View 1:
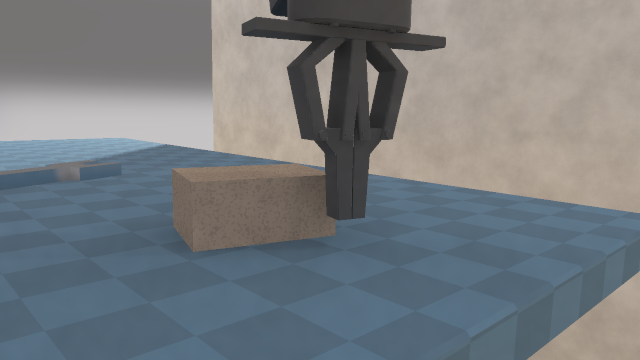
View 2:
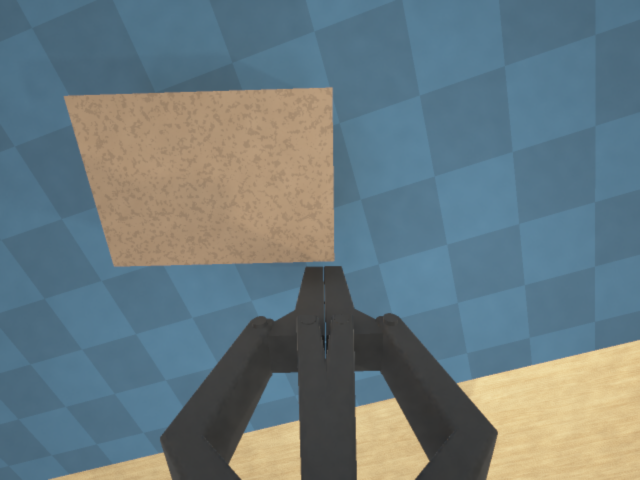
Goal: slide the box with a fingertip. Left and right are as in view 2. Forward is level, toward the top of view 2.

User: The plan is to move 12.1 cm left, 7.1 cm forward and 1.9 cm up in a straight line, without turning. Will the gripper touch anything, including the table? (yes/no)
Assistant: yes
